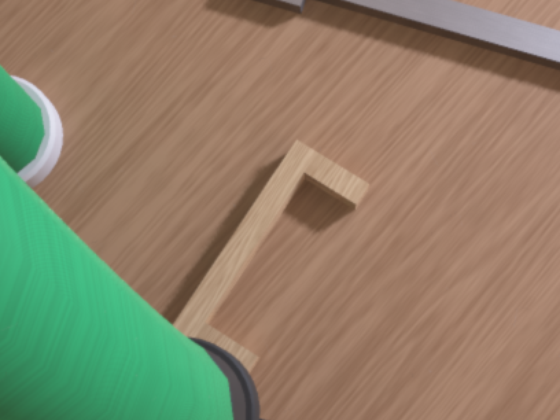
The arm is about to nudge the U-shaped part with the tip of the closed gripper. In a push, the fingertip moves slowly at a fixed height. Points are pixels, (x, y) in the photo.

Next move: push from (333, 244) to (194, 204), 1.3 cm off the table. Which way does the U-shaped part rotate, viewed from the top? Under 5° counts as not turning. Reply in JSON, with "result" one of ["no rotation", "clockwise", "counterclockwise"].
{"result": "counterclockwise"}
